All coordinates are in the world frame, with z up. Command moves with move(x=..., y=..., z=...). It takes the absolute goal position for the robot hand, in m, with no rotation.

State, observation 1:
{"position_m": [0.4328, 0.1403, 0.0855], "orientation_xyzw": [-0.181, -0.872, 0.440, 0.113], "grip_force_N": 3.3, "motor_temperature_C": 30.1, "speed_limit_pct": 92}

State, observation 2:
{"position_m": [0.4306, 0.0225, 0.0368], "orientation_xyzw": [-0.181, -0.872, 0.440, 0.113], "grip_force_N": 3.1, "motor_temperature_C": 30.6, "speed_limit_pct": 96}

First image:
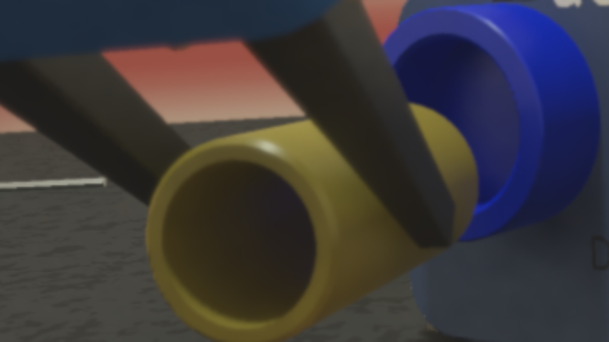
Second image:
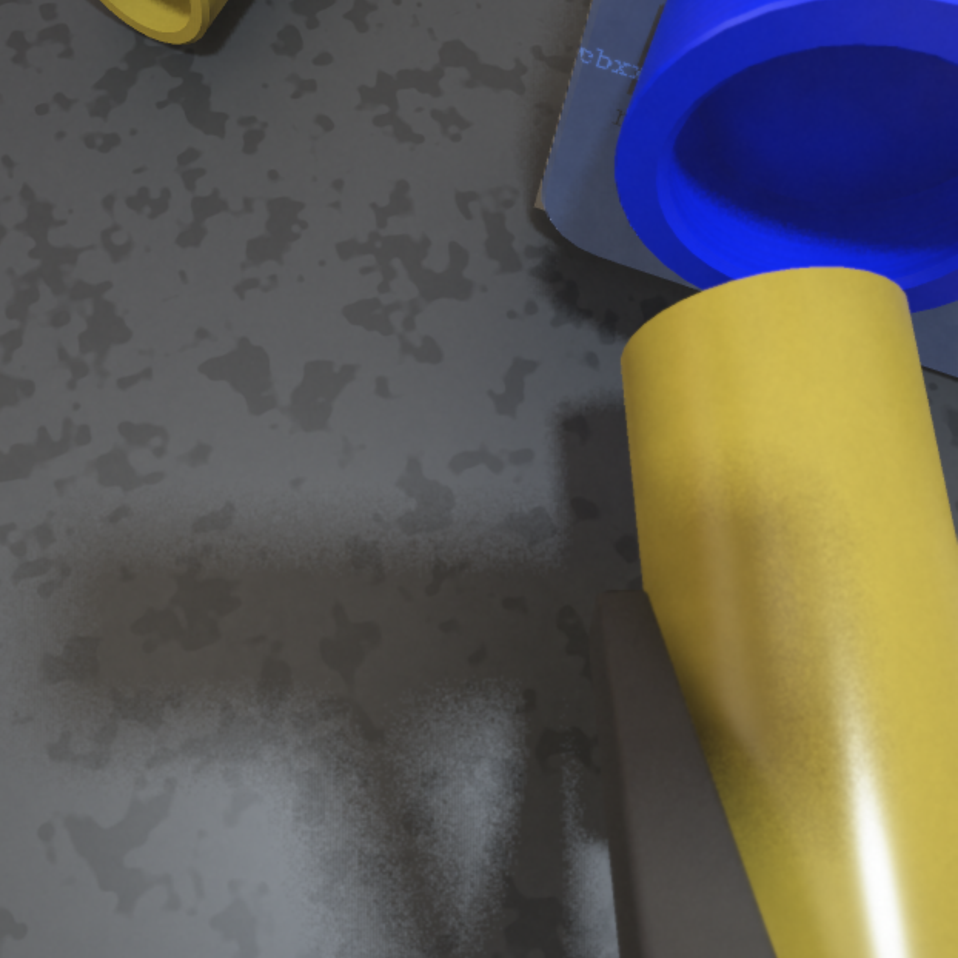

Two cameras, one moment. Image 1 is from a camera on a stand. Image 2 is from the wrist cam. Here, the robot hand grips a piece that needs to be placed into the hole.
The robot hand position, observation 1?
[0.4328, 0.1403, 0.0855]
